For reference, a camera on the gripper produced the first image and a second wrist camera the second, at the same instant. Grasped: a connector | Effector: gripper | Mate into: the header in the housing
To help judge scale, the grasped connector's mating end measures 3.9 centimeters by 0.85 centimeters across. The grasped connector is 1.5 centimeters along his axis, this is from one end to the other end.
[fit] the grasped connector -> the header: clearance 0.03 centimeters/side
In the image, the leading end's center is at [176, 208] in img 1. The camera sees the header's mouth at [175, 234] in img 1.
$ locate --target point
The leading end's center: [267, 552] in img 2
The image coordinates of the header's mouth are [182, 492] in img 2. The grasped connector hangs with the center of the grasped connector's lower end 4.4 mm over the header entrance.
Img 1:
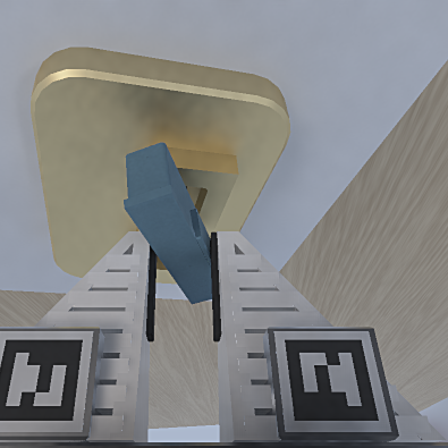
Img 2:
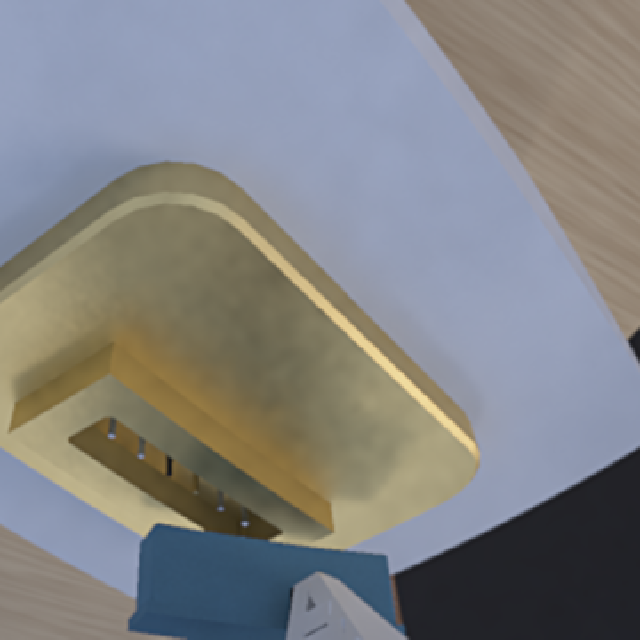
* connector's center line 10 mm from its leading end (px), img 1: [181, 242]
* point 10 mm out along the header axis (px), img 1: [176, 265]
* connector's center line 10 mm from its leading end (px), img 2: [269, 609]
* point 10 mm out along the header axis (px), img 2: [181, 547]
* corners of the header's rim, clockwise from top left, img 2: [64, 439], [109, 414], [285, 532], [241, 552]
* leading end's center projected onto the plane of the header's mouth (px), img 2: [265, 529]
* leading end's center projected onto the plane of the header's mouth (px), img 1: [175, 193]
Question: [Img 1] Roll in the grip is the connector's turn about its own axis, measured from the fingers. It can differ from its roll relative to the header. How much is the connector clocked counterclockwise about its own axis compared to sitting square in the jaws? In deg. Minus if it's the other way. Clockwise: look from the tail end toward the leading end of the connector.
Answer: +18
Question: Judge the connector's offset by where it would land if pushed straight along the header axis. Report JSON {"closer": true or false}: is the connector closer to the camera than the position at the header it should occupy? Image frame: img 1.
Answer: {"closer": true}
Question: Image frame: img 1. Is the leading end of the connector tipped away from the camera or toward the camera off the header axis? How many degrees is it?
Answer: away, 3 degrees
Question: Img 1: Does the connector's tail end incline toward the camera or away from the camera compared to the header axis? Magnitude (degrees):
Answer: toward, 3 degrees
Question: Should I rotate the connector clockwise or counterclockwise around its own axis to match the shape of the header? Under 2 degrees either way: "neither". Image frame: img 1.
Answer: clockwise
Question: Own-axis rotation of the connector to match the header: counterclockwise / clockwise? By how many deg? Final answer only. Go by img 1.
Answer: clockwise, 29 degrees
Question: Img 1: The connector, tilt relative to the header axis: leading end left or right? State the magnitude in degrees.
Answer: left, 5 degrees
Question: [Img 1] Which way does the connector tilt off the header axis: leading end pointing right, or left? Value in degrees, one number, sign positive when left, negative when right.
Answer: +5
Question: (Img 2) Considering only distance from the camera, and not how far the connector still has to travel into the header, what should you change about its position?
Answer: Move it closer to the camera
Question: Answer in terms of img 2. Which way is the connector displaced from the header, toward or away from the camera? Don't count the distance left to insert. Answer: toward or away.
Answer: away
